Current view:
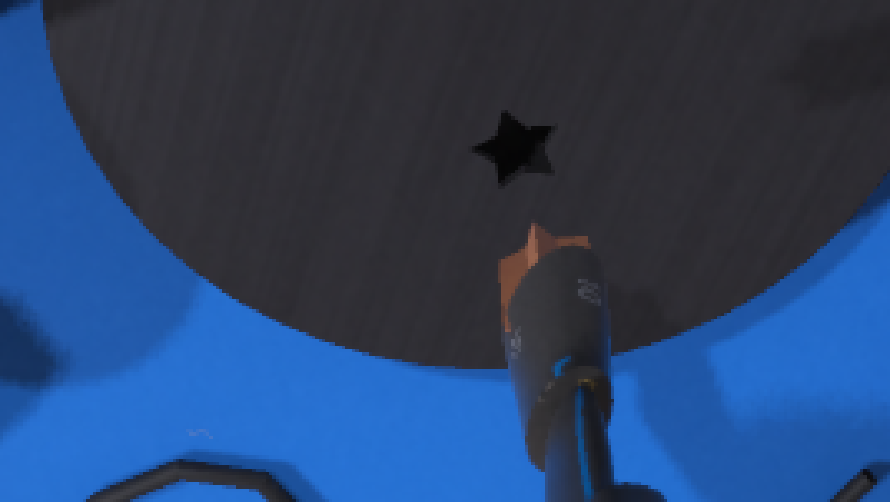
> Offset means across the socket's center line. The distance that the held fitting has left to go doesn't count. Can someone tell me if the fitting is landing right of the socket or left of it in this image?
It's landing right of it.
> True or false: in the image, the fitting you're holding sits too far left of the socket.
False
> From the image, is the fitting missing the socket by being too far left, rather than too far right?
No
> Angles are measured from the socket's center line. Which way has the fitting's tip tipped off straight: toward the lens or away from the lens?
Away from the lens, by 4°.
